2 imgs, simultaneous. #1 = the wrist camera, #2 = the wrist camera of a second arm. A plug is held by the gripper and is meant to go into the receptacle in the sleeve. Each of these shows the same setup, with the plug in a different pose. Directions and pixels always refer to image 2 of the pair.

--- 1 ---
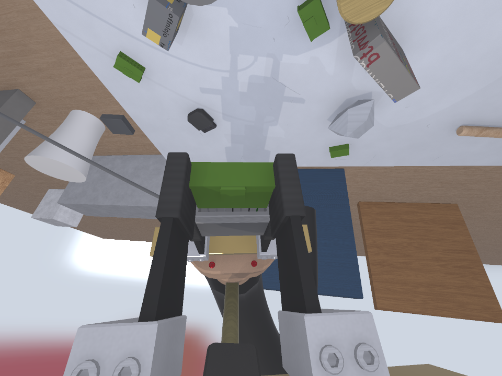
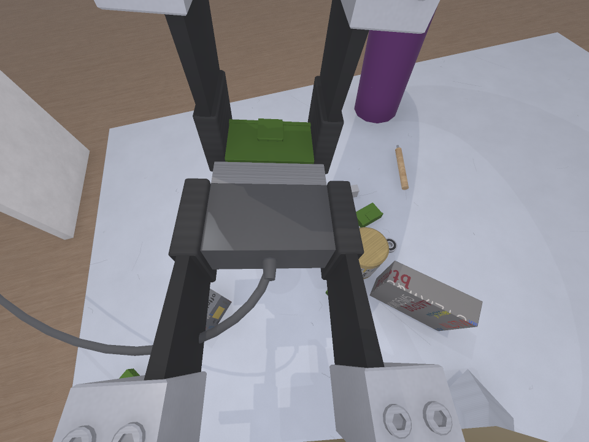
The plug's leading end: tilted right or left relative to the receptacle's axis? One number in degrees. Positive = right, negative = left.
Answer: 0

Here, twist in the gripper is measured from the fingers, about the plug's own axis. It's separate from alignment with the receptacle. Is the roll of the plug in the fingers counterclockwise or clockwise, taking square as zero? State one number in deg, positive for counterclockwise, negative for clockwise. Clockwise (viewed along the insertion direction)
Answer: 0

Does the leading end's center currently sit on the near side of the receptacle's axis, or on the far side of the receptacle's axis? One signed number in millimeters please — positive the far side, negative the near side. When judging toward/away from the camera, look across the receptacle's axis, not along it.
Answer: 0.0

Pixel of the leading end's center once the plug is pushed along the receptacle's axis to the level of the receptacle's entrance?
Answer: [270, 177]

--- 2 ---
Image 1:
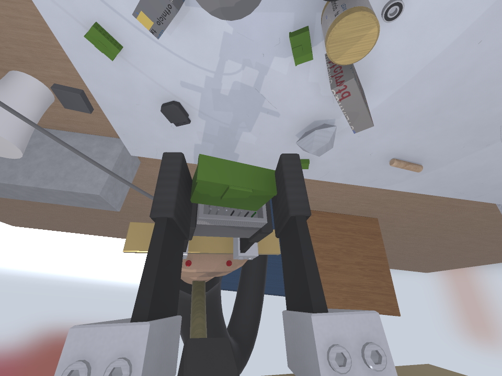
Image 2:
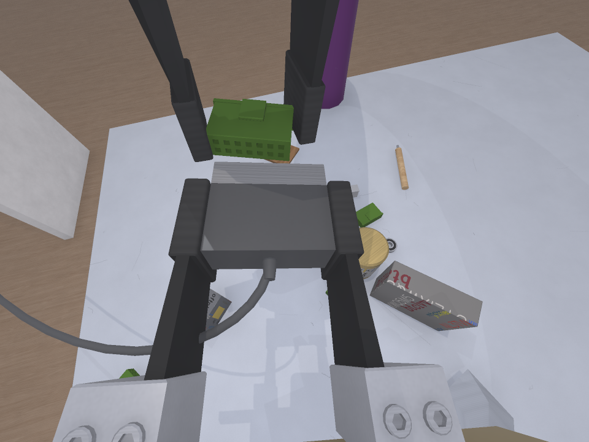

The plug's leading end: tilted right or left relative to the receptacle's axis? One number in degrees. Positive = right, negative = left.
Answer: -5

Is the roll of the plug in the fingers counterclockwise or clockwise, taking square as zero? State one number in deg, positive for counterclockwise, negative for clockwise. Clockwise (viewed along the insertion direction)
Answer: 0

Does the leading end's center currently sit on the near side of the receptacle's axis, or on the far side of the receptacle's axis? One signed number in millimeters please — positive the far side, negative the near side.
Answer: -0.9

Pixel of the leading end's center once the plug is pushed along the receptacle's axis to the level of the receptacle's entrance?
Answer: [247, 174]

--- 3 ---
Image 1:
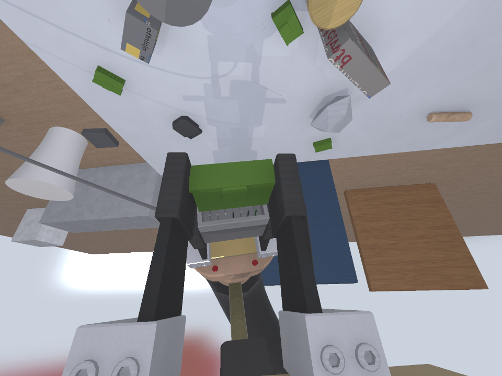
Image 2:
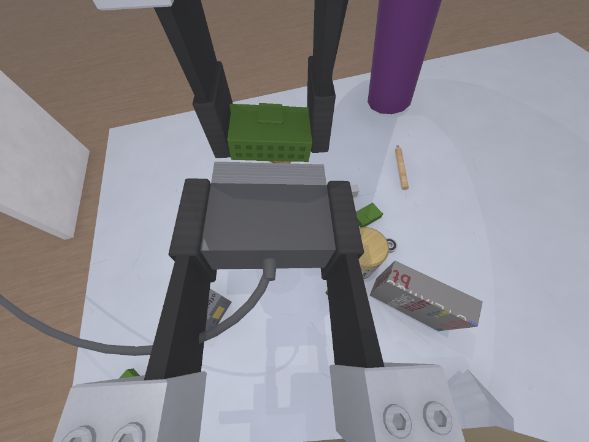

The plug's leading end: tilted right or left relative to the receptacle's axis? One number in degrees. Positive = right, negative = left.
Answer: 0

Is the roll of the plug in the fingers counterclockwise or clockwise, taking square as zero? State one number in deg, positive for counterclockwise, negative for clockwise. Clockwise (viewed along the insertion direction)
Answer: 6

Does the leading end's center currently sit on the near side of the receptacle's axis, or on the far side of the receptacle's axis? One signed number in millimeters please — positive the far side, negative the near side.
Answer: -0.2

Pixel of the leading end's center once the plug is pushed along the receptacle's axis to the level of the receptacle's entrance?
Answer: [270, 176]

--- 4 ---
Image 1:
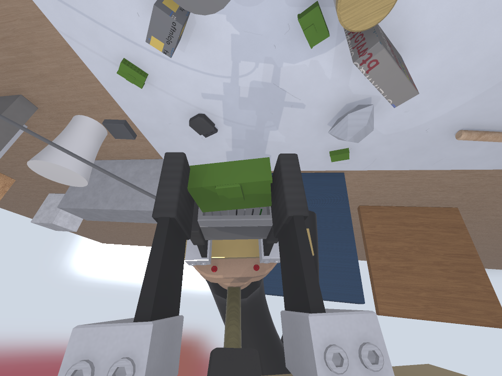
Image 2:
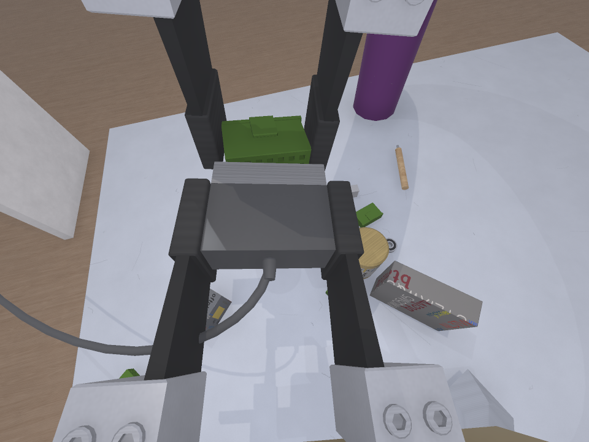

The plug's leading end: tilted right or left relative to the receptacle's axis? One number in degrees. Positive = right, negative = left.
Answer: 10

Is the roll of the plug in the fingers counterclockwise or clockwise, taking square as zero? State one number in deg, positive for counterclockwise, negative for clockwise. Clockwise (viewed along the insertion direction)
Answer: 0

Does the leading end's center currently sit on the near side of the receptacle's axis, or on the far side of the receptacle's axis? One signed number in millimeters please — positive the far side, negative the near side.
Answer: -0.1

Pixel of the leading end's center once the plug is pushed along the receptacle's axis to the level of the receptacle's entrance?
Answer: [269, 176]

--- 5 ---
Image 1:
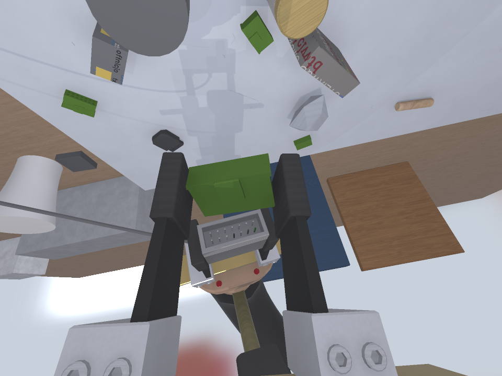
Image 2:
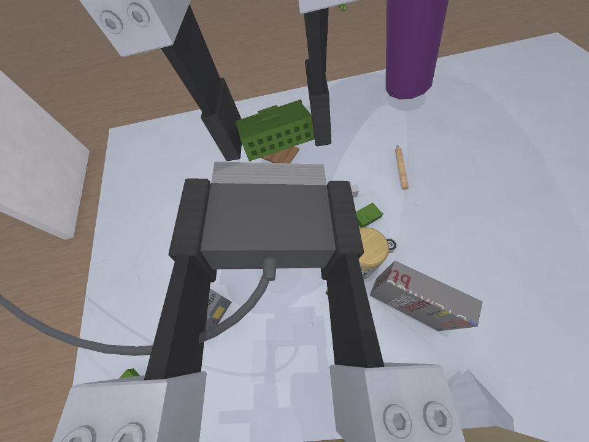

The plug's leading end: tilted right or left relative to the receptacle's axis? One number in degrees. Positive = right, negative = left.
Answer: 11

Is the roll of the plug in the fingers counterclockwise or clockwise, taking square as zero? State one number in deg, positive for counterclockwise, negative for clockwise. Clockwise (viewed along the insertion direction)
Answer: -2

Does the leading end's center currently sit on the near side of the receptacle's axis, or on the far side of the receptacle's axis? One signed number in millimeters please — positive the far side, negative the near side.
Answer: 4.1

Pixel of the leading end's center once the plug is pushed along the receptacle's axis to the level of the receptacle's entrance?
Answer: [280, 184]

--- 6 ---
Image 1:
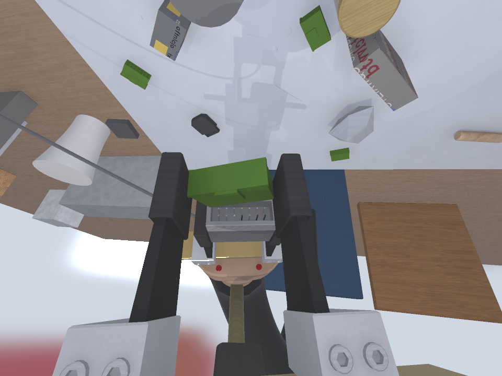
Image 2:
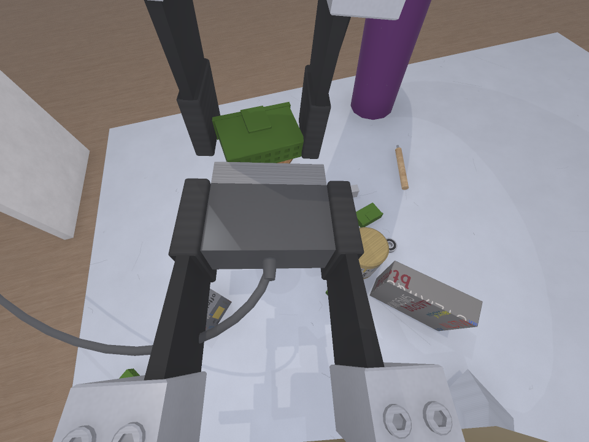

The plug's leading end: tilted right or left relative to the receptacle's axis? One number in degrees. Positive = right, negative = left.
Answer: 19

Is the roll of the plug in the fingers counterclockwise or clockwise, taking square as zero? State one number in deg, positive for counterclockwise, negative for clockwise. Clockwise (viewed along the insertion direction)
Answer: 2

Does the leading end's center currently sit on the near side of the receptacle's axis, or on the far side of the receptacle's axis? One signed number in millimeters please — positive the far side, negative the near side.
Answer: 3.9

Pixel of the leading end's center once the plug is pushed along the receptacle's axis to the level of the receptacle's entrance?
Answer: [267, 183]
